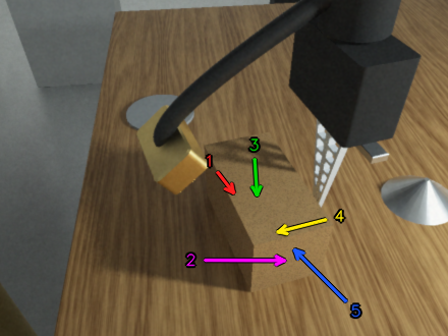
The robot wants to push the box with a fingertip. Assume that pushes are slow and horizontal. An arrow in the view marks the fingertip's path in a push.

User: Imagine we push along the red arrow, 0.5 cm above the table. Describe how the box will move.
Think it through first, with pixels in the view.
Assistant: The push goes from (217, 172) to (233, 192).
In the view, it goes mostly down.
The center of mass is at (260, 206). Projected to the push's height, it's at (259, 225).
The push's line passes through the center of mass.
Pushing down, through the center of mass, slides it with almost no turn.
Answer: It slides along with almost no turn.
